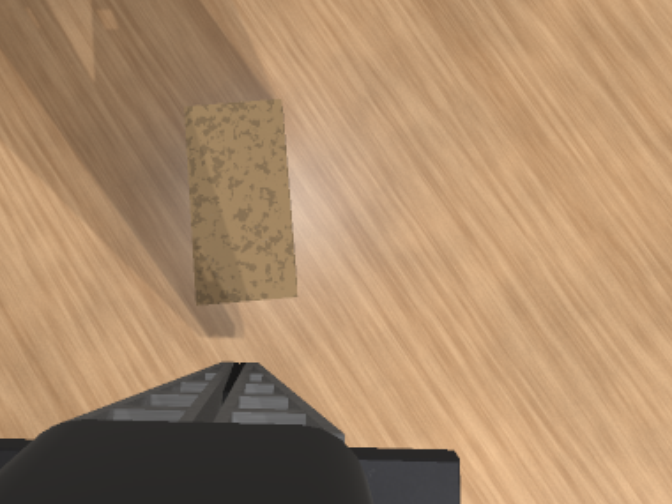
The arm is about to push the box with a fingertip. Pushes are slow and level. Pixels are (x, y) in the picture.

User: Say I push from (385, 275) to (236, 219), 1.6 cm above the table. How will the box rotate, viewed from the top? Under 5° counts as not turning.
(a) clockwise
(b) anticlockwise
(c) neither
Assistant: a
